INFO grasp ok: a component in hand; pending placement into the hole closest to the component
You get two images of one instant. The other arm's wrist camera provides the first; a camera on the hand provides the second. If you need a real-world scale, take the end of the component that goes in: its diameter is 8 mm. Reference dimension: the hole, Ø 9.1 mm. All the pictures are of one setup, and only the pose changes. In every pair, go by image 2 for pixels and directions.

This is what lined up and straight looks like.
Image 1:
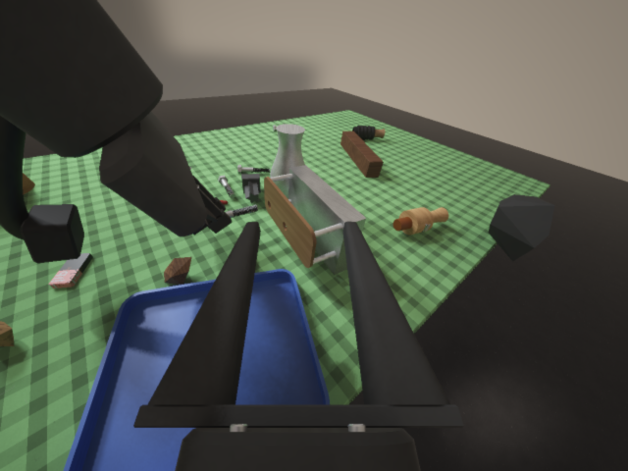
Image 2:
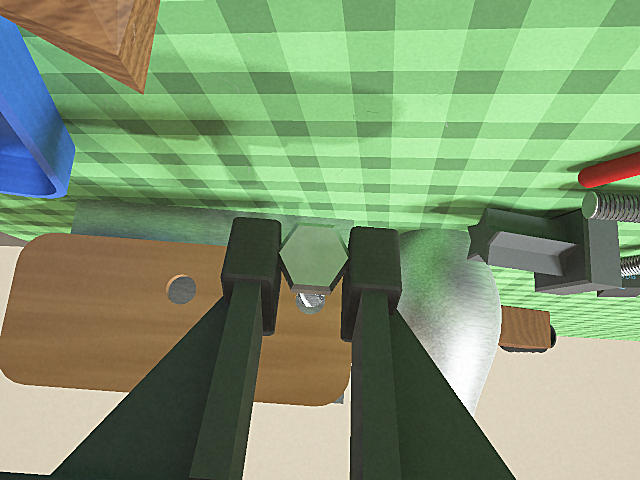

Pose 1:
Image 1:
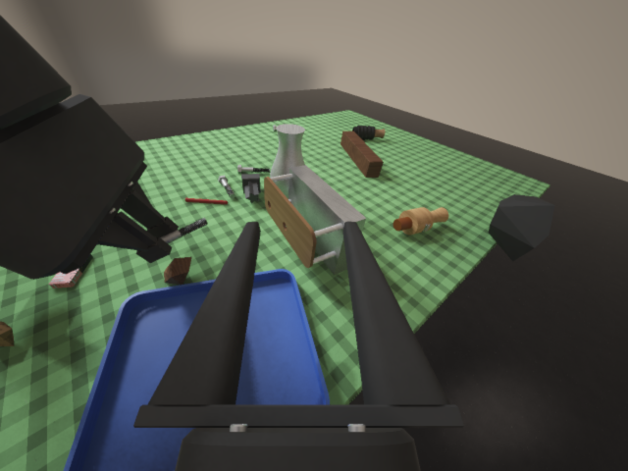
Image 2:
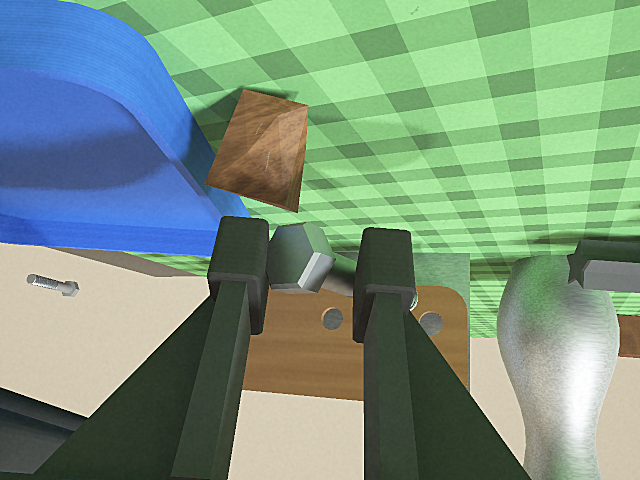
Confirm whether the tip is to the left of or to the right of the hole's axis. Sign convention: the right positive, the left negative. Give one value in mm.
-2
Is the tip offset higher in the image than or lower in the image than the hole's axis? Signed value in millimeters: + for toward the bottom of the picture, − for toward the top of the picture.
1
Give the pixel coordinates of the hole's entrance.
[430, 323]

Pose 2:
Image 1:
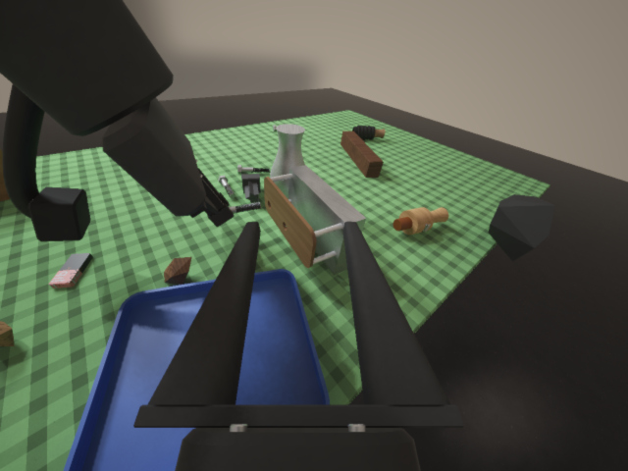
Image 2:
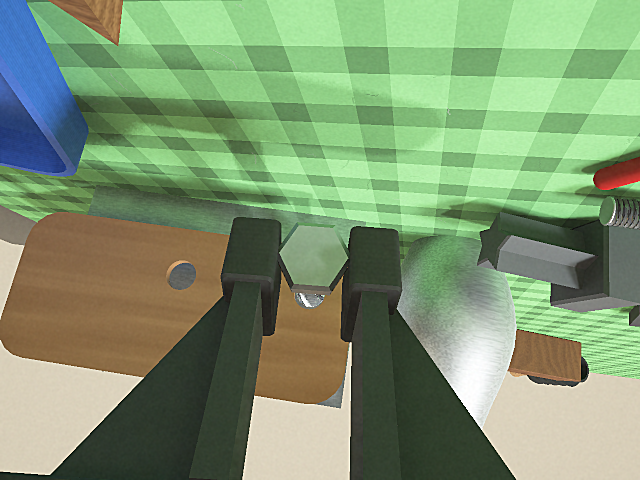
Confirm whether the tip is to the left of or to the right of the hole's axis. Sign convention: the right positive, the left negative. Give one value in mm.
1
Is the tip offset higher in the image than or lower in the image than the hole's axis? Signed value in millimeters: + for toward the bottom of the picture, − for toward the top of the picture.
2
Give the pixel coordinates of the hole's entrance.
[309, 293]
